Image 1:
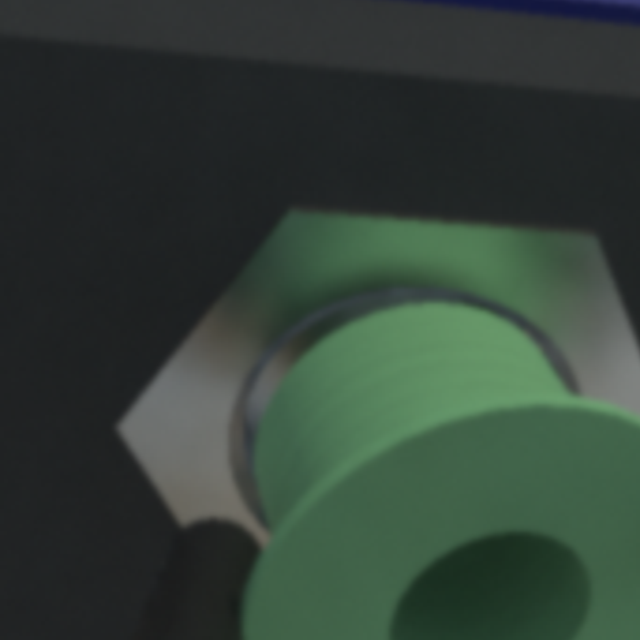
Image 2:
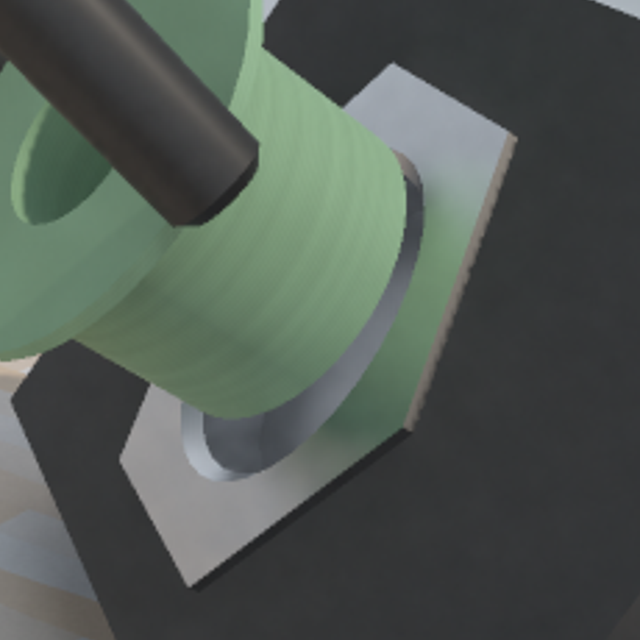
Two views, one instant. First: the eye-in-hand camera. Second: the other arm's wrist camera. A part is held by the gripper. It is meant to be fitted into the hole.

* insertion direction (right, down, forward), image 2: [0.75, 0.45, 0.49]

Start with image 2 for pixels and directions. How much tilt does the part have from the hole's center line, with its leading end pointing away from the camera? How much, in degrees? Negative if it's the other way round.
9
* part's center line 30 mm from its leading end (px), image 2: (95, 146)
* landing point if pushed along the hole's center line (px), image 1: (407, 420)
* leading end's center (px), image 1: (410, 440)
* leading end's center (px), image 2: (282, 270)
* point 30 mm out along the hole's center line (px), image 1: (435, 603)
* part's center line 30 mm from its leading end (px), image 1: (484, 599)
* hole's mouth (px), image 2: (295, 311)
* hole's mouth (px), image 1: (408, 441)
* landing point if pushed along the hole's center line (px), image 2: (309, 287)
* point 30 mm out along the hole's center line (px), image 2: (94, 186)
